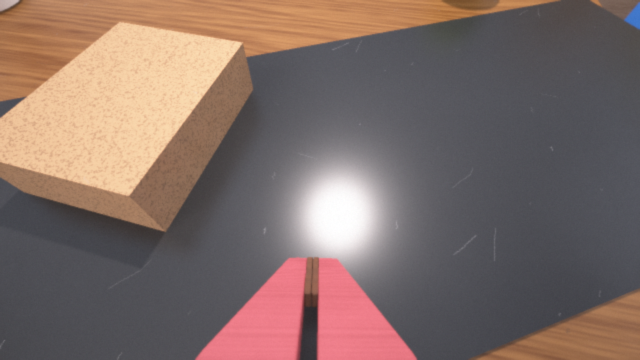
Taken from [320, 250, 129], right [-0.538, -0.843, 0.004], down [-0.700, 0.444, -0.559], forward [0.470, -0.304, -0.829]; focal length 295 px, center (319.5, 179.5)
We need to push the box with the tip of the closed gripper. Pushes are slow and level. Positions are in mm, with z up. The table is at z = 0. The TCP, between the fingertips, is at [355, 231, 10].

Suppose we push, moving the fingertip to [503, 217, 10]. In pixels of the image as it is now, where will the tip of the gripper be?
[211, 64]

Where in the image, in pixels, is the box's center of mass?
[139, 113]

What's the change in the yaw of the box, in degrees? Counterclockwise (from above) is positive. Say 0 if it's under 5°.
25

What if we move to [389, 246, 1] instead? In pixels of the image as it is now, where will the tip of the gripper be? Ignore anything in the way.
[246, 226]

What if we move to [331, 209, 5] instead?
[389, 288]

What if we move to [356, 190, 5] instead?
[386, 217]

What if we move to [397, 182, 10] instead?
[348, 147]

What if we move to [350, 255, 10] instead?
[265, 308]
